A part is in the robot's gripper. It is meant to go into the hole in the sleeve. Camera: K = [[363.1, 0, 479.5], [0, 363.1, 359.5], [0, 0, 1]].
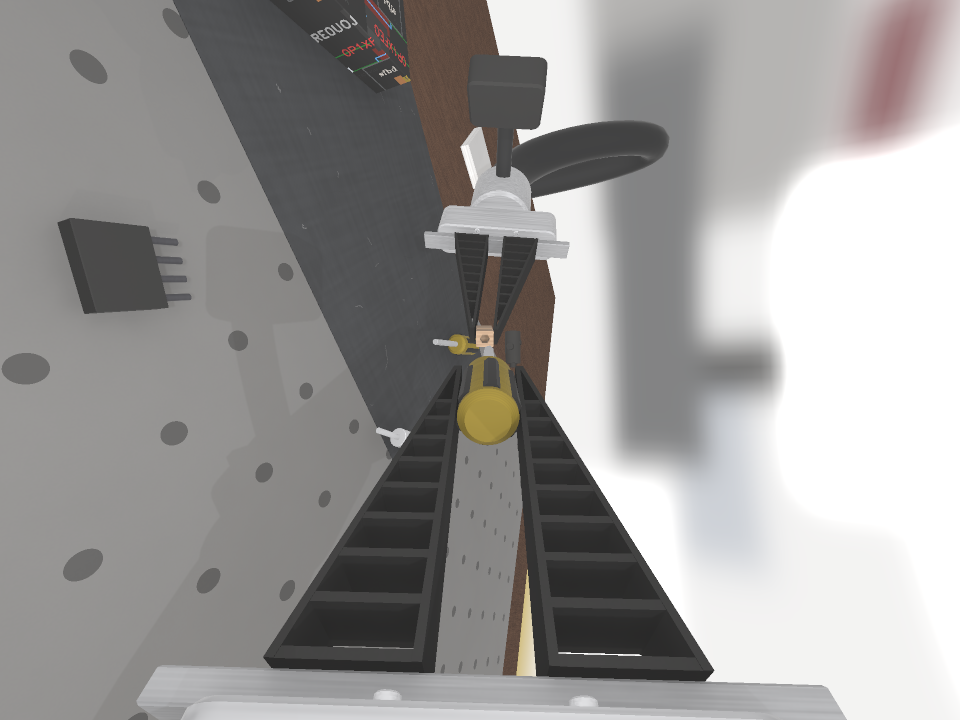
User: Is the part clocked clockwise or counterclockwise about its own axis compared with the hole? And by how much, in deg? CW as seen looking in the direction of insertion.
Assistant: counterclockwise, 16°
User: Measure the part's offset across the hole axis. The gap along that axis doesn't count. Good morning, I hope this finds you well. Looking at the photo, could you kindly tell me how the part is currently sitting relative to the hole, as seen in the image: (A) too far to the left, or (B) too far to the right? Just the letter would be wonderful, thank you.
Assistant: B
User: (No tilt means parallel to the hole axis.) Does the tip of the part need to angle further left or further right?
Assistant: Further left
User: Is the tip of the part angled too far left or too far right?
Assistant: Too far right
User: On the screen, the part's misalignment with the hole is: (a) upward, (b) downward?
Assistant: (b) downward
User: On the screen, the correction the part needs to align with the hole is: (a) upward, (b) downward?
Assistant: (a) upward
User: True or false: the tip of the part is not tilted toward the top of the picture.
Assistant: False
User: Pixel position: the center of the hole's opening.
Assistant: (484, 339)
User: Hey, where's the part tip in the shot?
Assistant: (488, 350)
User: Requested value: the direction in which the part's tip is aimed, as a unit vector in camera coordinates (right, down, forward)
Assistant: [0.03, -0.29, 0.96]
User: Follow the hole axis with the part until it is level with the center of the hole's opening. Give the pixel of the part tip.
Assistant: (487, 342)
